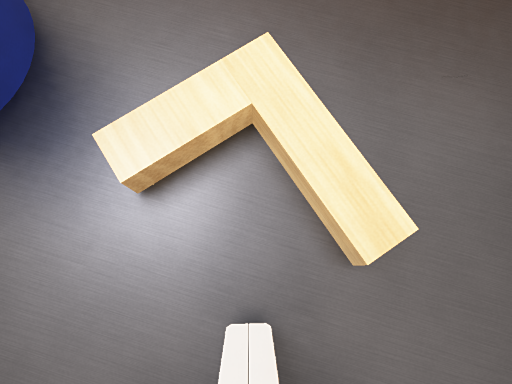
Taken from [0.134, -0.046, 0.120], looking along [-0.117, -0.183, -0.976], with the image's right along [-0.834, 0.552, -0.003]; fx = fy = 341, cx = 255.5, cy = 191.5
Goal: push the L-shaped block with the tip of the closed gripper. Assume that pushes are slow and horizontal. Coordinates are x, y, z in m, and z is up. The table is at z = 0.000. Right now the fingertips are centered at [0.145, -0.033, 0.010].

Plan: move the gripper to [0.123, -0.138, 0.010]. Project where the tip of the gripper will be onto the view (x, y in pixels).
[143, 38]

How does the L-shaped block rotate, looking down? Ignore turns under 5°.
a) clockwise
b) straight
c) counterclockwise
a
